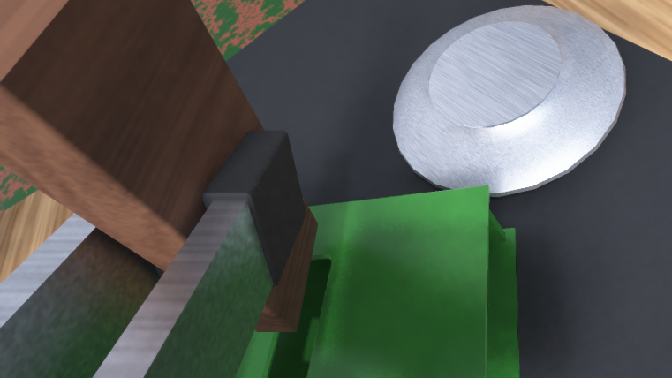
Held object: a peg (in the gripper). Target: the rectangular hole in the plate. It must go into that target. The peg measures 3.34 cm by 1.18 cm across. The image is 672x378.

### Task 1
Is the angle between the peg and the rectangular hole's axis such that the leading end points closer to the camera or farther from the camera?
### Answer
farther
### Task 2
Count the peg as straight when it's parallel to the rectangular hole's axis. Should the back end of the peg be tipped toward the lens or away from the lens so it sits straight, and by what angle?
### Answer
Away from the lens, 18°
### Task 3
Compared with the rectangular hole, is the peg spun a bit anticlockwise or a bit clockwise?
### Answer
anticlockwise
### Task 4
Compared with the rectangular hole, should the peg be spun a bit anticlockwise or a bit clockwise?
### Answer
clockwise
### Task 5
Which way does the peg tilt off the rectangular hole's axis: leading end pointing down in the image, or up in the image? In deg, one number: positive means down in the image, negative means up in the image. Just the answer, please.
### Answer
8
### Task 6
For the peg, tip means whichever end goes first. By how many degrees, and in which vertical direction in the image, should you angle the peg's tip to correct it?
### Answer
8° up
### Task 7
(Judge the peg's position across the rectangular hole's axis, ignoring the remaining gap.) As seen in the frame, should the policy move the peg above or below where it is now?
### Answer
Below
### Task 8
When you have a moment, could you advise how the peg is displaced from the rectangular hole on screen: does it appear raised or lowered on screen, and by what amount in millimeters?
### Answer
Raised, 10 mm
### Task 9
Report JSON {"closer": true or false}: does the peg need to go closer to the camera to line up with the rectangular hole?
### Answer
{"closer": true}
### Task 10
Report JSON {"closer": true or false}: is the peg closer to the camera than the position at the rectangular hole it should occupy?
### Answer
{"closer": false}
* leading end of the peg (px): [289, 273]
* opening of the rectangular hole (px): [299, 315]
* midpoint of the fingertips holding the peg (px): [233, 175]
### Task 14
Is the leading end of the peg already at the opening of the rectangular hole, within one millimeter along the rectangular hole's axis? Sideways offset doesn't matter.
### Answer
no
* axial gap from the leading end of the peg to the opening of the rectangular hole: 10 mm
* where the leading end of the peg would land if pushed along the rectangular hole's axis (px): [308, 282]
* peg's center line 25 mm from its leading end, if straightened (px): [230, 244]
